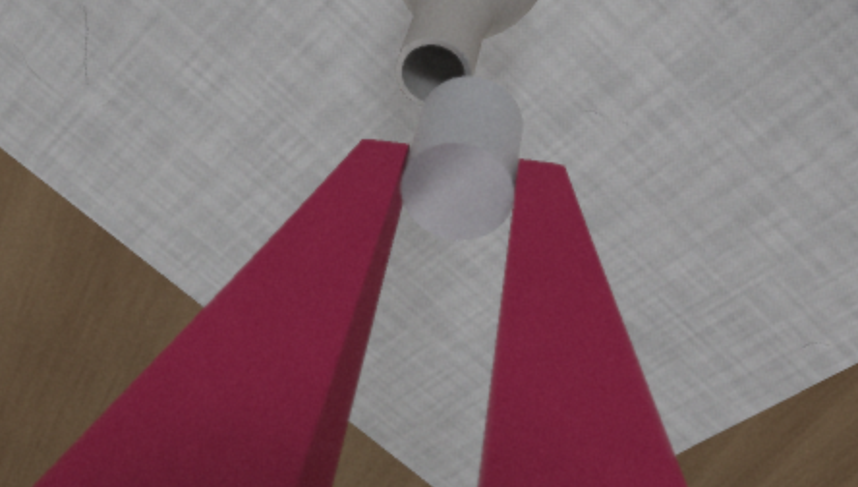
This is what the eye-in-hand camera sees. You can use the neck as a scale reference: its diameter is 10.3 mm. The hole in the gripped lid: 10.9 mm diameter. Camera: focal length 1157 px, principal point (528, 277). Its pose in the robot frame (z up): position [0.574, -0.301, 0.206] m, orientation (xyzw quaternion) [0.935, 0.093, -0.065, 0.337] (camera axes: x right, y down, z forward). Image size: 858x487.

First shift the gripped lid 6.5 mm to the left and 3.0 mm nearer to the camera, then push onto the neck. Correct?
Yes. It's already straight, so go ahead.
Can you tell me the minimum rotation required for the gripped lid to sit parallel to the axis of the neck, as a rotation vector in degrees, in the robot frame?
[0, -1, 0]
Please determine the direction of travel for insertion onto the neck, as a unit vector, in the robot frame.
[-0.11, -0.08, -0.99]
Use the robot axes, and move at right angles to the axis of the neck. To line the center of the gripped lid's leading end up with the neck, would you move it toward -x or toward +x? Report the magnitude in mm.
-x, 6.0 mm
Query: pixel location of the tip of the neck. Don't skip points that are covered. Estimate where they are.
(433, 74)
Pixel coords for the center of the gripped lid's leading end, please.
(471, 122)
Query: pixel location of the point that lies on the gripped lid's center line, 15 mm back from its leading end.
(459, 180)
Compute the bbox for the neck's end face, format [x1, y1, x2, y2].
[394, 38, 472, 109]
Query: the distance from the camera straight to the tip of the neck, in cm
15.6 cm
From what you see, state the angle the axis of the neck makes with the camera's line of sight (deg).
27 degrees
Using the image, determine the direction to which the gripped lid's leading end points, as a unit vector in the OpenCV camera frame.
[0.05, -0.58, 0.81]
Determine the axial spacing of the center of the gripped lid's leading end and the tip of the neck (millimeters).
4.3 mm
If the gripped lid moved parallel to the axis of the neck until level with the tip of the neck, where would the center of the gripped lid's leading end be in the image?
(475, 107)
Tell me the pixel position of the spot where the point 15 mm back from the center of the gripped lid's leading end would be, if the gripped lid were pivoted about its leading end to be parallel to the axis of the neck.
(458, 180)
